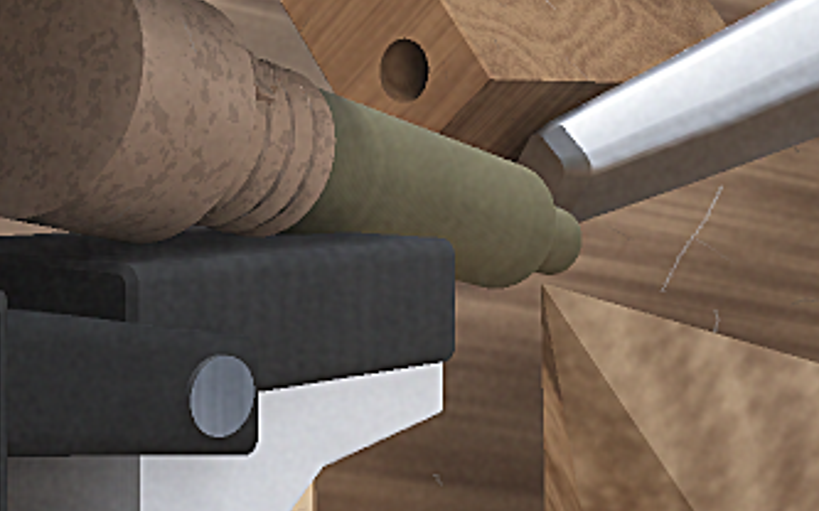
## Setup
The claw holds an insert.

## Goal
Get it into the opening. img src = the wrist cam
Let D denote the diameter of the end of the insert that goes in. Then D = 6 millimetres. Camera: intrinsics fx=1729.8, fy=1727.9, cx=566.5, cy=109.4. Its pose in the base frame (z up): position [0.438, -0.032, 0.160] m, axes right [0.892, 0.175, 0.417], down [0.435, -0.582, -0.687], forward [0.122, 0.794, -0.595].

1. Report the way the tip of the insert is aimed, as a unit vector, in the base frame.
[0.59, 0.65, -0.48]
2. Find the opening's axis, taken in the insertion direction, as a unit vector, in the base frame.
[0.62, 0.75, -0.24]
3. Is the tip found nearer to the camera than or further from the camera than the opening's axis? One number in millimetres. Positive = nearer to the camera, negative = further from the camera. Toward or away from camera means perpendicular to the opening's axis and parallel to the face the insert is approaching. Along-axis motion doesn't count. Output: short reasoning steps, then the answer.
Tip at (553, 241), opening at (403, 71)
Gap along the axis ≈ 1.3 mm
Pushed straight in, it lands at (561, 241)
Its miss has a component of 152.1 px nearer to the camera
Scale that way ≈ 8.37 px/mm
Offset = 152.1 / 8.37 = 18.2 mm
=> 18.2
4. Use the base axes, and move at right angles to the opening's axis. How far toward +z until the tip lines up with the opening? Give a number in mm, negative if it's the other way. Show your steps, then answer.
Move toward the bottom of the picture ≈ -16.3 mm, along [0.46, -0.59, -0.66]
Move further from the camera ≈ 18.2 mm, along [-0.63, 0.30, -0.71]
z: -16.3 × -0.66 + 18.2 × -0.71 = -2.2 mm
=> -2.2
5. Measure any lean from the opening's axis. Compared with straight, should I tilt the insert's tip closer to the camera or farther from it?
Closer to the camera.
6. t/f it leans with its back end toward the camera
true
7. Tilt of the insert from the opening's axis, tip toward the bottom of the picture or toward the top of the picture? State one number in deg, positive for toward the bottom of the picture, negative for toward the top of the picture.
12
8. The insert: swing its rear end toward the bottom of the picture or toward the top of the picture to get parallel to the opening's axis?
Down
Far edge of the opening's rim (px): (379, 72)
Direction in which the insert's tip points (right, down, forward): [0.44, 0.21, 0.87]
